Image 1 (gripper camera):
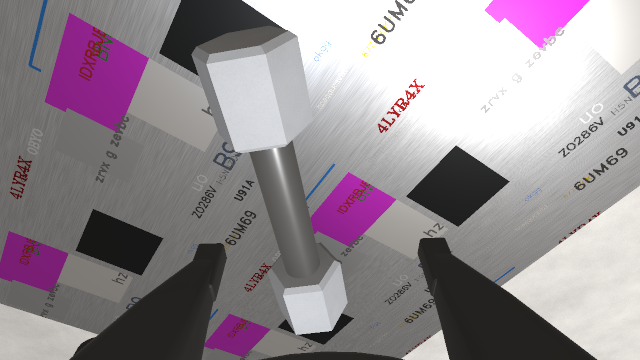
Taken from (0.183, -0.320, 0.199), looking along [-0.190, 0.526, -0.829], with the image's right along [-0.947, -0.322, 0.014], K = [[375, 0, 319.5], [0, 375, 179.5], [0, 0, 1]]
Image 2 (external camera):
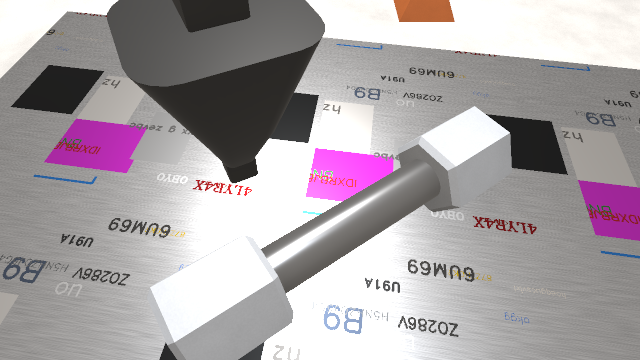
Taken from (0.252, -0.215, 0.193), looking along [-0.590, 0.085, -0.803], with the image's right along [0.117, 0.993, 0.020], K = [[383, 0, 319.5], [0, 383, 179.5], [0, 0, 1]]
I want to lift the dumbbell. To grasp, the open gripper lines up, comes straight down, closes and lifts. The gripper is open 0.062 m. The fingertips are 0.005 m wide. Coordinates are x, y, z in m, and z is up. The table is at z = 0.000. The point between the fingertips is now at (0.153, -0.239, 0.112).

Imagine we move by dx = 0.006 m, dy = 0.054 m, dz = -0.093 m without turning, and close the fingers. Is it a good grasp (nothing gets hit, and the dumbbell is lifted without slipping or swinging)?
Yes.

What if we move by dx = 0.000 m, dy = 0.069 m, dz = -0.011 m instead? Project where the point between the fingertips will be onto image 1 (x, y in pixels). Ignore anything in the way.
(271, 337)

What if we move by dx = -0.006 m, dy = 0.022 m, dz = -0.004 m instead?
(317, 286)

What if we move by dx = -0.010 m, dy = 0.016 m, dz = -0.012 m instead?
(333, 262)

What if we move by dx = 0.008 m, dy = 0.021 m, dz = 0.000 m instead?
(280, 284)
